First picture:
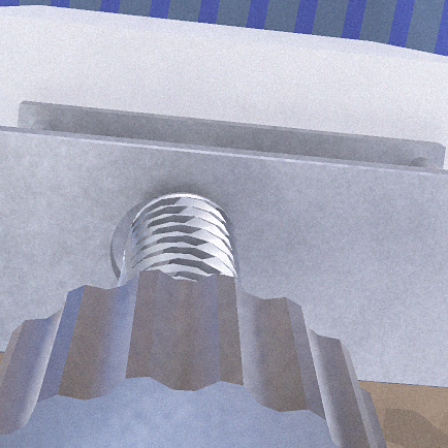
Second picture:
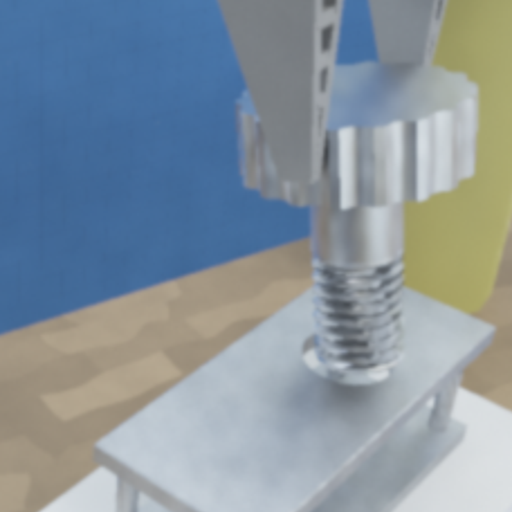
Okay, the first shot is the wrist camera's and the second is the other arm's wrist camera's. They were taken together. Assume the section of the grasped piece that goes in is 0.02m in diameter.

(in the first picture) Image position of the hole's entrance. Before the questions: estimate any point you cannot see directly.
(167, 251)

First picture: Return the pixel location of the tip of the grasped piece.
(182, 239)

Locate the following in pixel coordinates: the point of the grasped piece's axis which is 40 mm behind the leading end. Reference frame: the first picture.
(175, 410)

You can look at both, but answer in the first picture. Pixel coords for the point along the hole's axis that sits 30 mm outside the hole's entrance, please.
(169, 326)

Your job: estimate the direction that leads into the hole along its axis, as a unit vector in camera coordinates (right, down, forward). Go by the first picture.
[-0.05, -0.07, 1.00]

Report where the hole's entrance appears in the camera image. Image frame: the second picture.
(347, 355)

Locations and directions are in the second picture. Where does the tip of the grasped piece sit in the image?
(359, 354)

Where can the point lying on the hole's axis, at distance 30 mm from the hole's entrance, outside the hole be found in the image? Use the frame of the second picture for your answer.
(368, 247)

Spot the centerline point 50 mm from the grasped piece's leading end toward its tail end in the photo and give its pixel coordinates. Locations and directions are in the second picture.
(354, 146)

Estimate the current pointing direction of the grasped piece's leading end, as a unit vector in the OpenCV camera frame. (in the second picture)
[0.13, 0.90, 0.41]

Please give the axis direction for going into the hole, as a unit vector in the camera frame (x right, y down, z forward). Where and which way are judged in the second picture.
[0.00, 0.83, 0.56]

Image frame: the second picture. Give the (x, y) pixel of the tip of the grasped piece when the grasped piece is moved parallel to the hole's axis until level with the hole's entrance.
(356, 367)

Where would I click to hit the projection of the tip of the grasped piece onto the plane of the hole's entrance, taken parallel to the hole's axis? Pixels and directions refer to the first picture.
(181, 232)

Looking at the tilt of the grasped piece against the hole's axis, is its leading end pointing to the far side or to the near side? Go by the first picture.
near side

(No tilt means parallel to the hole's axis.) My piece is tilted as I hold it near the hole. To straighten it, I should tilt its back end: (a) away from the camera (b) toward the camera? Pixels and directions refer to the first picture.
b

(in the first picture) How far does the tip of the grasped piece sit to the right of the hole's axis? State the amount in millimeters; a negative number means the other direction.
2.9

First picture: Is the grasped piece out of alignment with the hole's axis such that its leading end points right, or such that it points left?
right

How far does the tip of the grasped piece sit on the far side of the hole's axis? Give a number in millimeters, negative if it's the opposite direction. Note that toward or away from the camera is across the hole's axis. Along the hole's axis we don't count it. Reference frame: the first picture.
-3.5

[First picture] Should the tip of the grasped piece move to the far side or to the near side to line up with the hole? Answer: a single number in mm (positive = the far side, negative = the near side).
3.5
